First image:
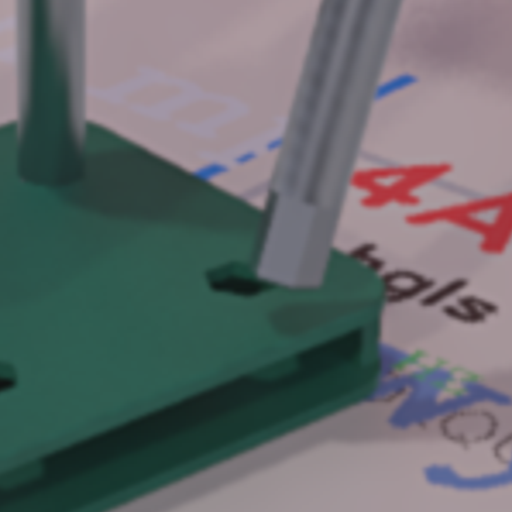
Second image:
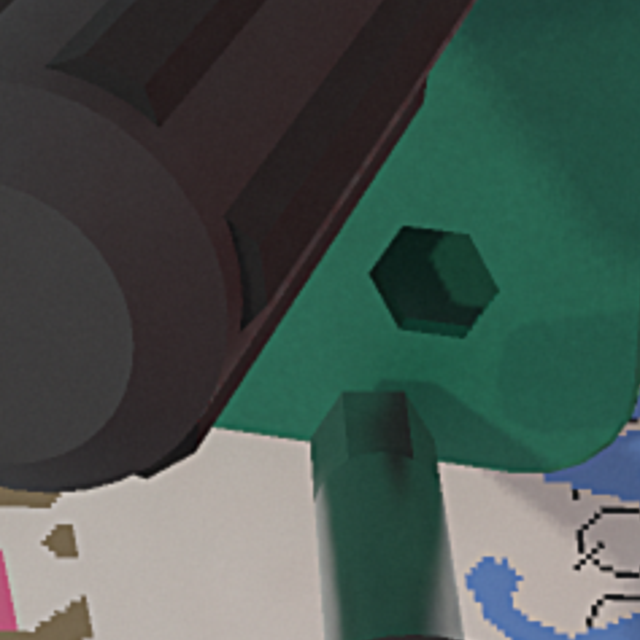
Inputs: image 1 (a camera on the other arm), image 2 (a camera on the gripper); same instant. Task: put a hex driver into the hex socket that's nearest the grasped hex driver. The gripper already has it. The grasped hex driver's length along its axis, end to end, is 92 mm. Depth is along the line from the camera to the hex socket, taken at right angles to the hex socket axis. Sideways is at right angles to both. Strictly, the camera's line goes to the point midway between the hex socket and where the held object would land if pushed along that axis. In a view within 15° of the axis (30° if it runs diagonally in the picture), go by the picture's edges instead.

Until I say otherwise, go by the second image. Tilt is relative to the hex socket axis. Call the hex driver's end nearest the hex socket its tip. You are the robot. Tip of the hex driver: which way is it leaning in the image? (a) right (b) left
b
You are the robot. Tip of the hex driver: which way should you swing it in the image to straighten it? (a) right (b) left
a
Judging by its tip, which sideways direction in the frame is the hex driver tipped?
Left
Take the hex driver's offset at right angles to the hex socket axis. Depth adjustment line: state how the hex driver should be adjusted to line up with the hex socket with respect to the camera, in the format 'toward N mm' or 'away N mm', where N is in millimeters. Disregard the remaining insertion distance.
toward 10.2 mm
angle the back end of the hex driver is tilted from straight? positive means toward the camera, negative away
+7°
